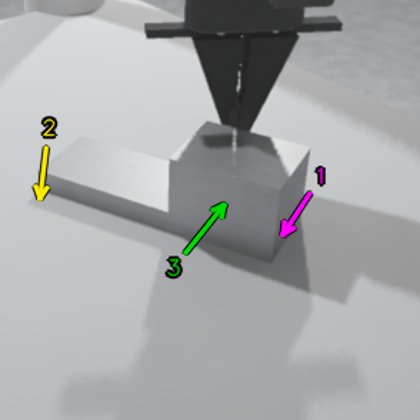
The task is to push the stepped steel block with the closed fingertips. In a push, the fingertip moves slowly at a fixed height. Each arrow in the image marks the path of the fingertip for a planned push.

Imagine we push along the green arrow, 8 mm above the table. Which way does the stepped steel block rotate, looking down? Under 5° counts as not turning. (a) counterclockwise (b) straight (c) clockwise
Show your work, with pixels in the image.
The push goes from (185, 252) to (224, 204).
In the image, it goes mostly up.
The center of mass is at (204, 186). Projected to the push's height, it's at (203, 203).
The push's line passes right of the center of mass.
Pushing up, right of the center of mass, turns it counterclockwise.
Answer: a
